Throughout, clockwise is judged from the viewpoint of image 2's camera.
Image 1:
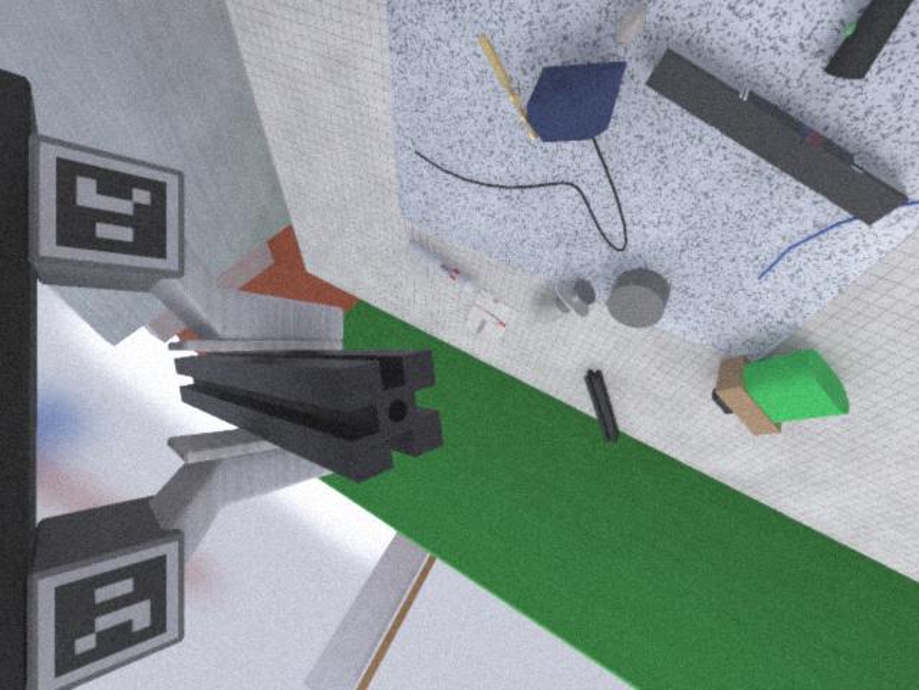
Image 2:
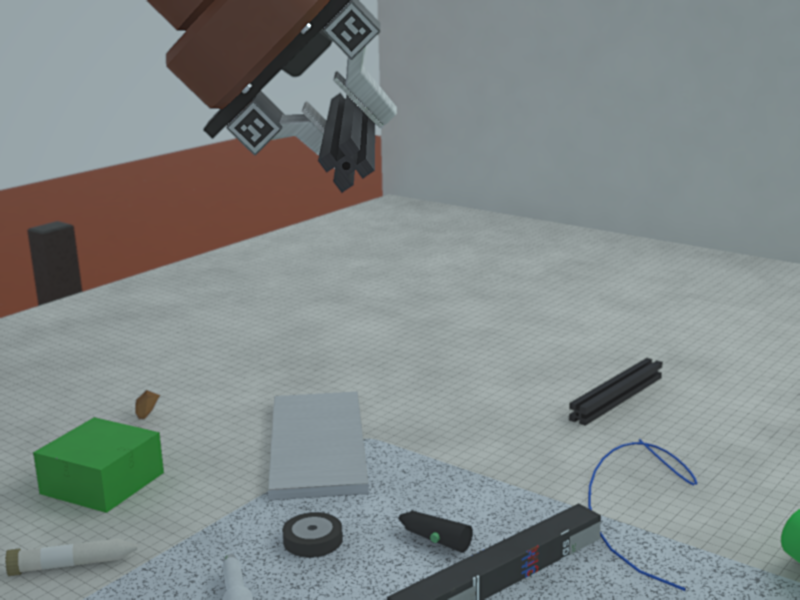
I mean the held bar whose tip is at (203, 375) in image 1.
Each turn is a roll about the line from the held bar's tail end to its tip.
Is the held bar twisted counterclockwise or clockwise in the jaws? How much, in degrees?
clockwise, 9 degrees
